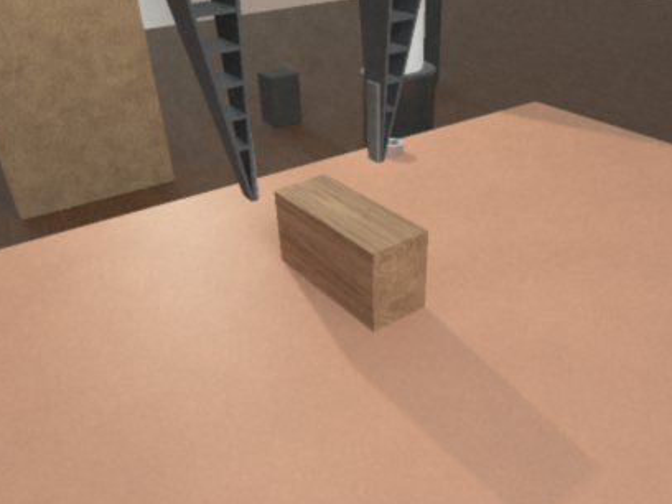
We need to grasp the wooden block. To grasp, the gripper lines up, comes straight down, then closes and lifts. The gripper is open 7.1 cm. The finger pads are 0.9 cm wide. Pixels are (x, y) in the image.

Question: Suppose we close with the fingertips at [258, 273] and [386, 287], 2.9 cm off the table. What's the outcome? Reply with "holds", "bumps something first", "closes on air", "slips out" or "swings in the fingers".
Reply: bumps something first
